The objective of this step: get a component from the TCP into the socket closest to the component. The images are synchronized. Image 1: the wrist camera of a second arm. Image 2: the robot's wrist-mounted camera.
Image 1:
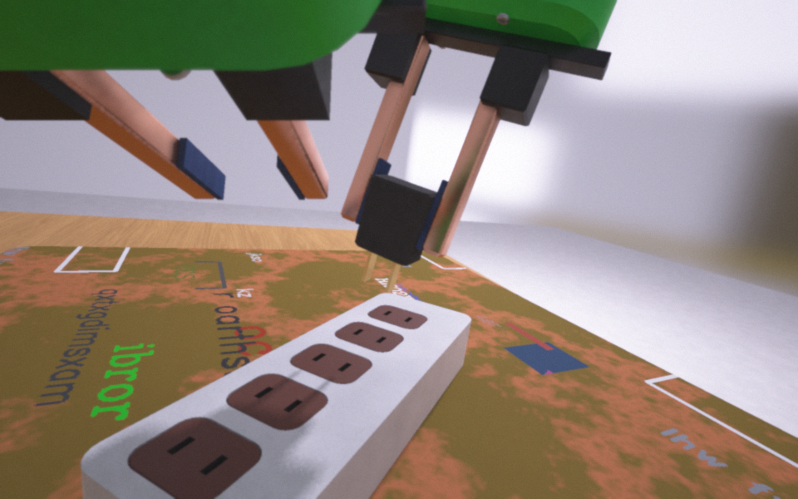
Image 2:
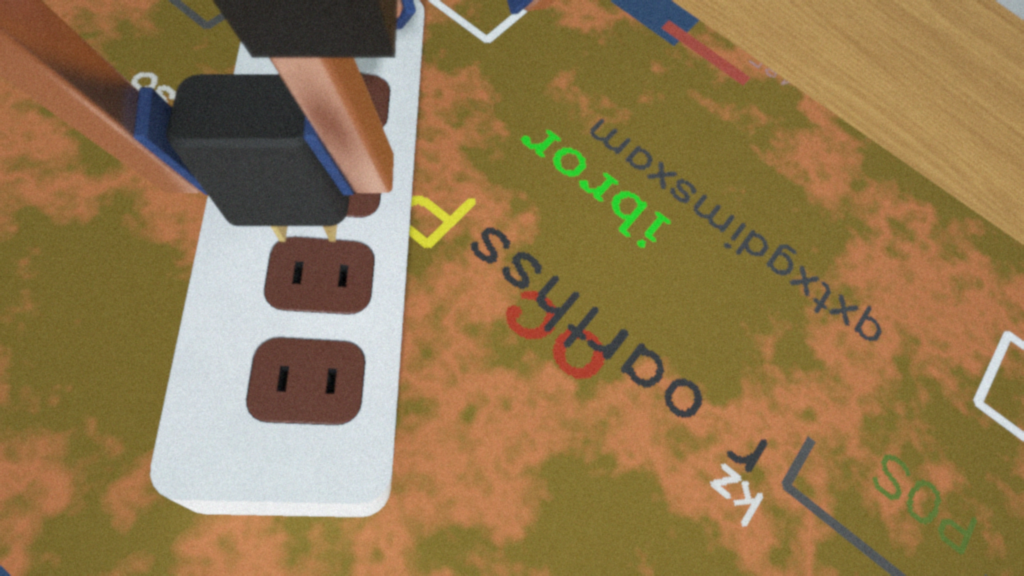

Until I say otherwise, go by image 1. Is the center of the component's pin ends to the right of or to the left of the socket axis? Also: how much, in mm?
right, 1 mm

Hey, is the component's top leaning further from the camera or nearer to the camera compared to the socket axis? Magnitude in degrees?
nearer, 5°

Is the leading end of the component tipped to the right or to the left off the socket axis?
left

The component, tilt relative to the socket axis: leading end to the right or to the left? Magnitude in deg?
left, 8°

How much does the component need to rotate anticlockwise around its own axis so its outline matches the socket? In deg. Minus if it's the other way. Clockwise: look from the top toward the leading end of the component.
0
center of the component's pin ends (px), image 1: [377, 286]
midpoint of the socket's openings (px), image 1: [369, 335]
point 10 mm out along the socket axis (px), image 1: [371, 316]
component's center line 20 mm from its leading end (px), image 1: [388, 246]
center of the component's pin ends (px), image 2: [309, 231]
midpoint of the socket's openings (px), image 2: [320, 274]
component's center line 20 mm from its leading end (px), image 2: [286, 188]
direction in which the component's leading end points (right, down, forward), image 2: [0.00, 0.42, 0.91]
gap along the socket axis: 25 mm
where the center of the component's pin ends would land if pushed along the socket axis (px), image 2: [318, 273]
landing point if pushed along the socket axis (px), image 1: [370, 336]
